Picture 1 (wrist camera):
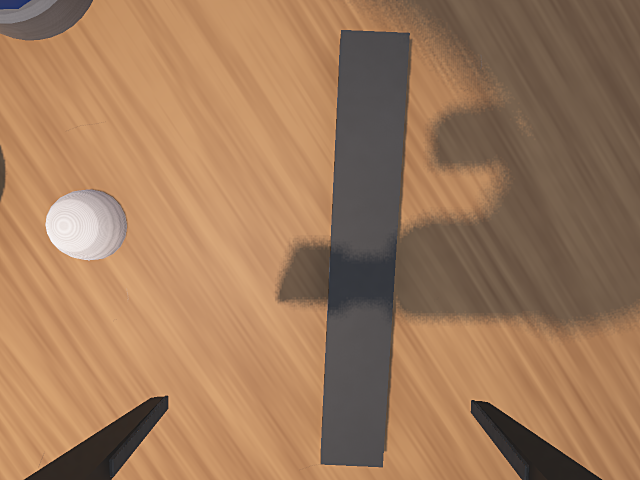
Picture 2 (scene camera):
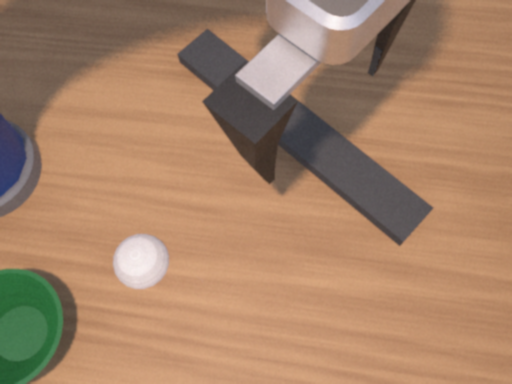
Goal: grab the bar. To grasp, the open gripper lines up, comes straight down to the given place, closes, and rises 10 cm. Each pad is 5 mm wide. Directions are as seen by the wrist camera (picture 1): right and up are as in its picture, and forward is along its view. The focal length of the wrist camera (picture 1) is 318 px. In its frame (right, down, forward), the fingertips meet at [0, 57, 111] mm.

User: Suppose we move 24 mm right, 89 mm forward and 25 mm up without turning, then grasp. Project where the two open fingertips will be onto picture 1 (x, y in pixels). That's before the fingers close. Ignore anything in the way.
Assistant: [275, 290] and [442, 292]

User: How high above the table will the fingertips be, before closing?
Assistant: 6 mm

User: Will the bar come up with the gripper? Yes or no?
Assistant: Yes

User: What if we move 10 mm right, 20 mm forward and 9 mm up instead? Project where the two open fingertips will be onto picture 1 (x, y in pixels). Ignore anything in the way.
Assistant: [216, 355] and [472, 359]
